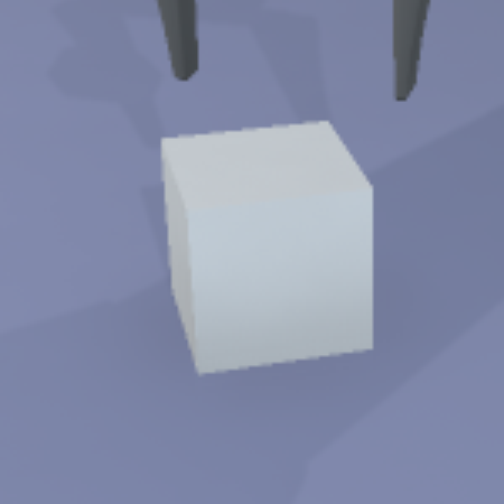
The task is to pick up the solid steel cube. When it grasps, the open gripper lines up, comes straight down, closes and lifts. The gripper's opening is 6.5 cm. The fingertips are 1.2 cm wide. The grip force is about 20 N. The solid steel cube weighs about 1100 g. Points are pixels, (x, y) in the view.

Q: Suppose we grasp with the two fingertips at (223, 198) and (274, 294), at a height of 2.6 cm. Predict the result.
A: It's held firmly, and lifts cleanly.
